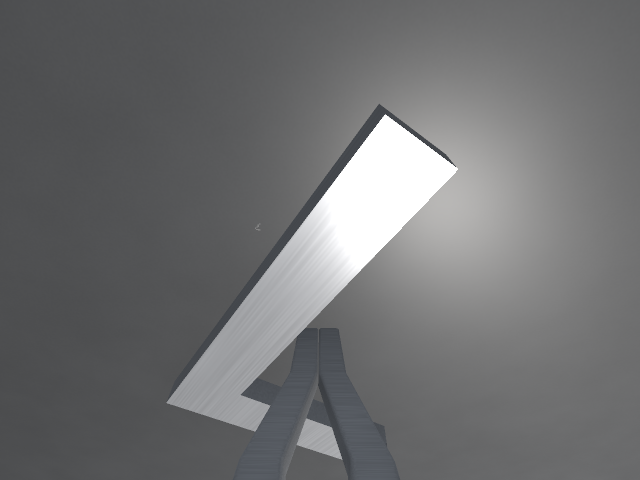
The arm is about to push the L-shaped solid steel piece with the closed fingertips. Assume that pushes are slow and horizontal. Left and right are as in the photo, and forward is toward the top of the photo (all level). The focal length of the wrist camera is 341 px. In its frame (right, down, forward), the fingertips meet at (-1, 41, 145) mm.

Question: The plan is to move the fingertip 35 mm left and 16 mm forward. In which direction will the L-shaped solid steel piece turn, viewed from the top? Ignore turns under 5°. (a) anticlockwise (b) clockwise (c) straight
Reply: a
